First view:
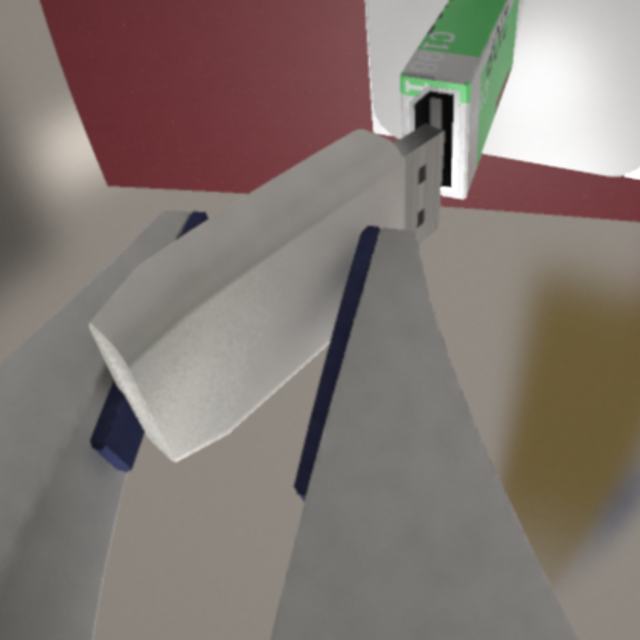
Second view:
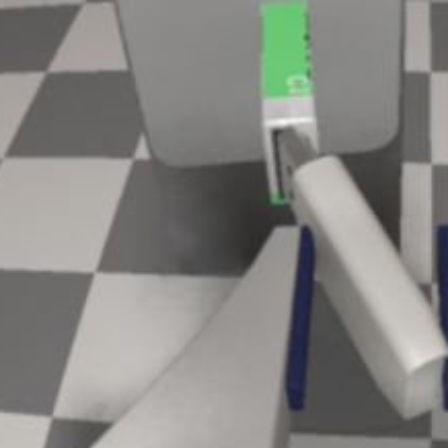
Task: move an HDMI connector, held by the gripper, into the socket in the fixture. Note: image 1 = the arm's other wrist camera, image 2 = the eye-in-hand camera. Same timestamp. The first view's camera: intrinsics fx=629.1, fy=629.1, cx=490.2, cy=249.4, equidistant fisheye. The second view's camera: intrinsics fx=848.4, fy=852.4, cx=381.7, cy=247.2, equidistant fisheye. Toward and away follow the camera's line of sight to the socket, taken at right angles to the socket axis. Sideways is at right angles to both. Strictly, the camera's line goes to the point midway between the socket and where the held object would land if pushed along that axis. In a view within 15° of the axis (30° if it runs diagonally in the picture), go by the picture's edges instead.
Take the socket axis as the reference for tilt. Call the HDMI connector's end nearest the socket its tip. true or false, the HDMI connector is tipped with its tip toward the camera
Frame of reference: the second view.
true
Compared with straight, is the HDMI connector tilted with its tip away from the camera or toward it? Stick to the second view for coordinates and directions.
It's tilted with its tip toward the camera.
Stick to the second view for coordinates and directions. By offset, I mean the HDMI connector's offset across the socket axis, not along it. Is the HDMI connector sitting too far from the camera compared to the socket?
No
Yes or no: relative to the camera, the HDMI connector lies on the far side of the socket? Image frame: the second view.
No
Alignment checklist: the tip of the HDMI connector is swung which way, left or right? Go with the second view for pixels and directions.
left
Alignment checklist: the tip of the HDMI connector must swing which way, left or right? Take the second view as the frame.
right
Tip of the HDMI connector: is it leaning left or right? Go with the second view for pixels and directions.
Left.
